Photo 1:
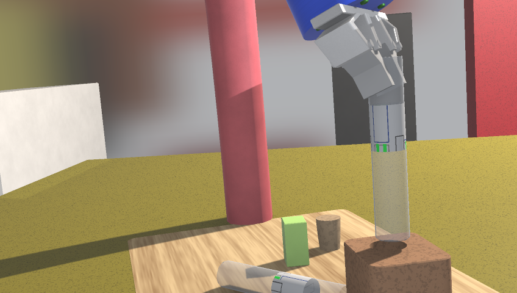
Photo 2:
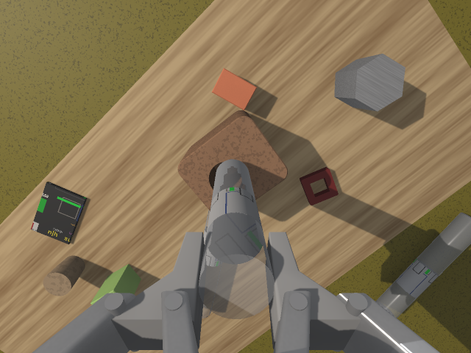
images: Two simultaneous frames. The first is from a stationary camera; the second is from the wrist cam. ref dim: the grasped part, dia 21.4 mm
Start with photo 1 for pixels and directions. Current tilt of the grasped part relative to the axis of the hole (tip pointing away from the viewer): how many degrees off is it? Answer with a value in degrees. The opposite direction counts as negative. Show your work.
If it were straight, the grasped part would be seen about 73° from end-on
It's seen about 73° from end-on
Its rear end leans 73 - 73 = 0°
Answer: 0

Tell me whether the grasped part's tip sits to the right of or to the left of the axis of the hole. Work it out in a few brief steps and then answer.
Tip at [392, 237], hole at [388, 245]
Gap along the axis ≈ 6.6 mm
Pushed straight in, it lands at [393, 247]
Its miss has a component of 5.0 px to the right
Scale that way ≈ 1.61 px/mm
Offset = 5.0 / 1.61 = 3.1 mm
Answer: right

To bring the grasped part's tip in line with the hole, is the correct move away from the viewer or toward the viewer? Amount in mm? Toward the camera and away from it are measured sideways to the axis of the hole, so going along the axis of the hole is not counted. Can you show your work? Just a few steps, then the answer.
Photo 1: tip at [392, 237], hole at [388, 245]
Photo 2: tip at [232, 175], hole at [226, 178]
Let g be the gap along the axis, d the offset away from photo 1's camera, and s the offset to the right in photo 1
s ≈ 3.1 mm
In photo 1 it looks 4.8 mm out along the axis: 0.95 g + 0.3 d = 4.8
In photo 2 it looks 3.8 mm across the axis (right is positive): -0.95 d - 0.32 s = 3.8
Solving: g = 6.6 mm, d = -5.0 mm
Answer: 5.0 mm away
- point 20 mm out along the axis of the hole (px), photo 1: [386, 214]
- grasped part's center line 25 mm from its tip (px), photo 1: [390, 198]
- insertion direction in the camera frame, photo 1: [0.08, 0.99, 0.13]
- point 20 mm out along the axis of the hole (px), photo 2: [226, 188]
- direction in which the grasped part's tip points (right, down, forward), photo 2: [-0.02, -0.29, 0.96]
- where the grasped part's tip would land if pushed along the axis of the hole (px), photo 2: [232, 172]
